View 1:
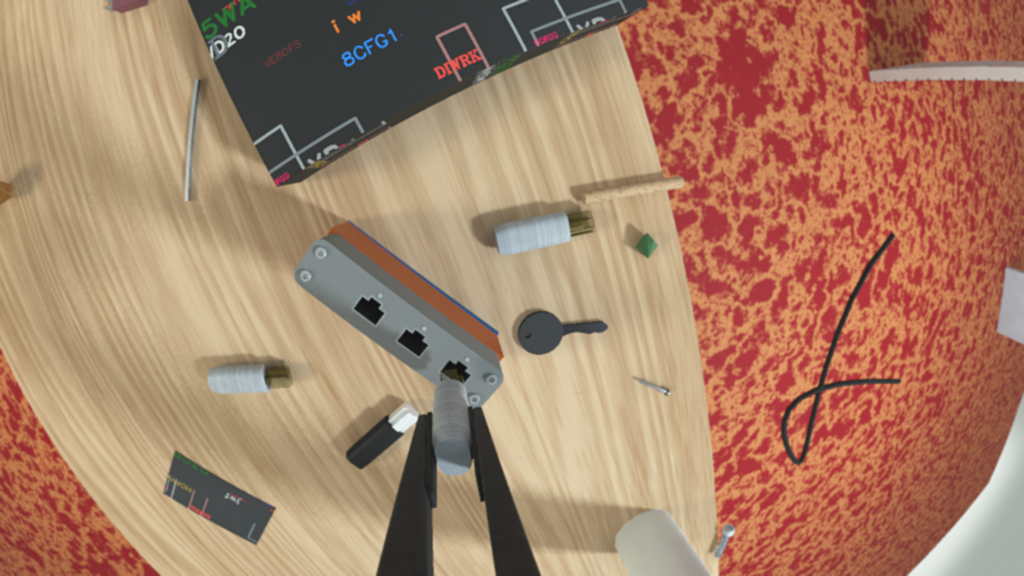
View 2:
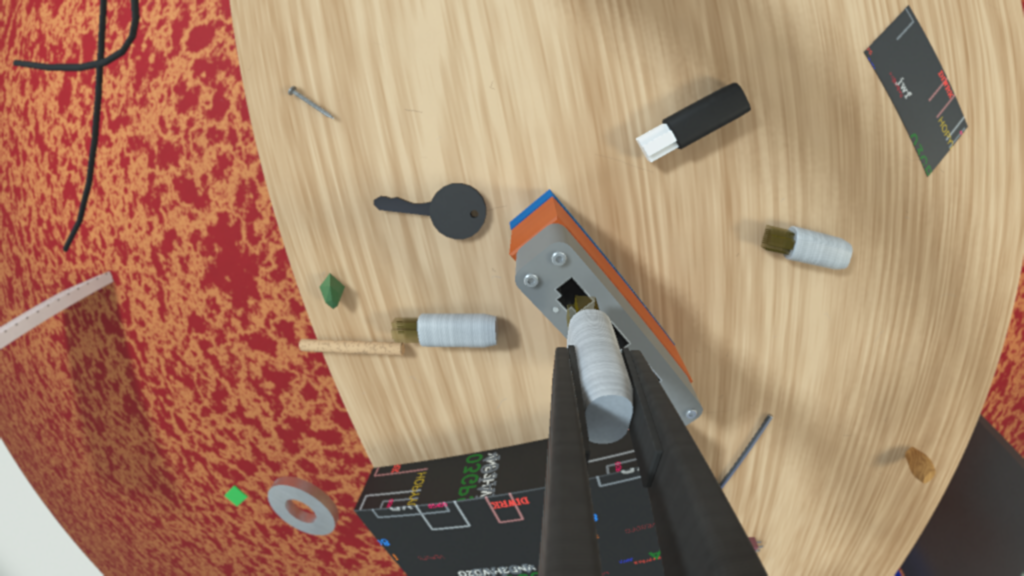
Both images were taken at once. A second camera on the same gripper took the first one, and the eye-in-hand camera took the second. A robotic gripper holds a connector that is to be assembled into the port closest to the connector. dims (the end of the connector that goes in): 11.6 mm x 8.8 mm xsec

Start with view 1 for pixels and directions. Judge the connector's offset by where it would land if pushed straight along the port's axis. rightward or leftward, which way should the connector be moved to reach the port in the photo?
rightward
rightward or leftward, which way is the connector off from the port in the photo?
leftward
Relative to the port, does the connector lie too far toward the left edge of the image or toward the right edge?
It lies too far toward the left edge.
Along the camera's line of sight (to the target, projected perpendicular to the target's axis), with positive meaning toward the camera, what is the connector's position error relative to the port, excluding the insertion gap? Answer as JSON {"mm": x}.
{"mm": 0.7}
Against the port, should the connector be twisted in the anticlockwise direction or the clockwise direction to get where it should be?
anticlockwise
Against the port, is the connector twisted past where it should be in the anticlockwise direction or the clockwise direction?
clockwise
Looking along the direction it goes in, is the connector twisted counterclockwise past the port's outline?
No.
